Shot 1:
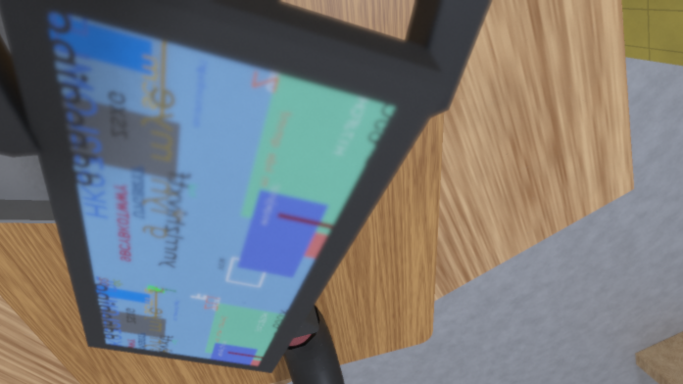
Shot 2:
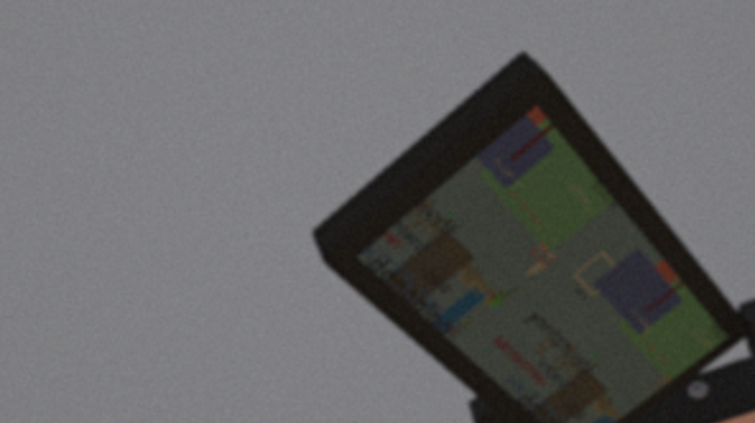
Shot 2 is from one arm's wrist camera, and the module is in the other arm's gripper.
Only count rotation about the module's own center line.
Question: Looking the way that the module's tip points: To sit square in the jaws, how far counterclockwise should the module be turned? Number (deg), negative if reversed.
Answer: +11
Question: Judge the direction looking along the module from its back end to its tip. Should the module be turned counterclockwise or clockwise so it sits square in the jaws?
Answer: Counterclockwise
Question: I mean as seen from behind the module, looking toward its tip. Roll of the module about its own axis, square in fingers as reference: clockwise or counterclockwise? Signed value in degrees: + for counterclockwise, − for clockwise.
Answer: -11
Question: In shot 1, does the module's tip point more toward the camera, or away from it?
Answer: Away
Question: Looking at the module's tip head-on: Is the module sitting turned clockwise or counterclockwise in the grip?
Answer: Counterclockwise
